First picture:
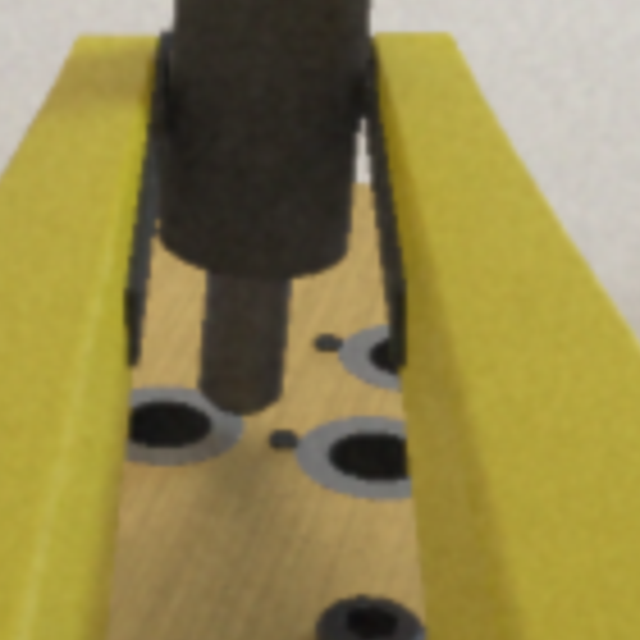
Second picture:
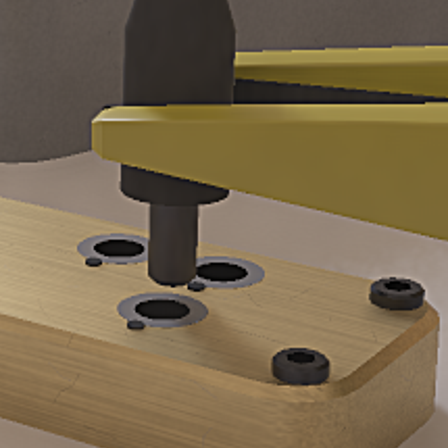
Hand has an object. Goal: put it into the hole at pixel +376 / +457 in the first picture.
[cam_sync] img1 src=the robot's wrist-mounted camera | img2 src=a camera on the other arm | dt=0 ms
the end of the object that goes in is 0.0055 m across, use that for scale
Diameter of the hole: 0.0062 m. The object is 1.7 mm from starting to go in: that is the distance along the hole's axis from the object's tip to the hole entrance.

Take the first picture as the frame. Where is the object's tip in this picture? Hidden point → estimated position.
(239, 400)

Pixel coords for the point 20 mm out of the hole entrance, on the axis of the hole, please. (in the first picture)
(390, 152)

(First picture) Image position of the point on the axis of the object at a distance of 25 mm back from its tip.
(270, 24)

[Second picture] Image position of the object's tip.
(171, 281)

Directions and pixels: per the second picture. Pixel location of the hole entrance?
(220, 272)

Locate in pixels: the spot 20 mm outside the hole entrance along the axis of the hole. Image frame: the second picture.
(225, 111)

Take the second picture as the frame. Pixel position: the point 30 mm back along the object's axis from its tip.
(179, 27)

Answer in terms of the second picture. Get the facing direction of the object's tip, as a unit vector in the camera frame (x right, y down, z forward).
[0.03, 0.96, 0.27]

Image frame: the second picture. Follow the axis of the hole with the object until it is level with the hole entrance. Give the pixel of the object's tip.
(171, 294)

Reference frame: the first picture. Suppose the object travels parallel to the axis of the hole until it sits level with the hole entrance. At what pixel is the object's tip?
(238, 424)

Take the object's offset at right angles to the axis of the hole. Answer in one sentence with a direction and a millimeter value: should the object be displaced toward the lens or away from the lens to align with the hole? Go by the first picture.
It should be displaced 3.1 mm toward the lens.

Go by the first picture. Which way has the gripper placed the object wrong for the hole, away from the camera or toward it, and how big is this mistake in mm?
Away from the camera, 3.1 mm.

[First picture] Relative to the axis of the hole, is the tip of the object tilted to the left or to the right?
Left

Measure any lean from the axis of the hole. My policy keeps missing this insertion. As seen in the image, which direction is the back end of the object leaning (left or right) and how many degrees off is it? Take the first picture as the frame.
Right, 3 degrees

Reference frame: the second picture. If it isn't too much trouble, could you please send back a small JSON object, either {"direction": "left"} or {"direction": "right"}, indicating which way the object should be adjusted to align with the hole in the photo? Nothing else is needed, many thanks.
{"direction": "right"}
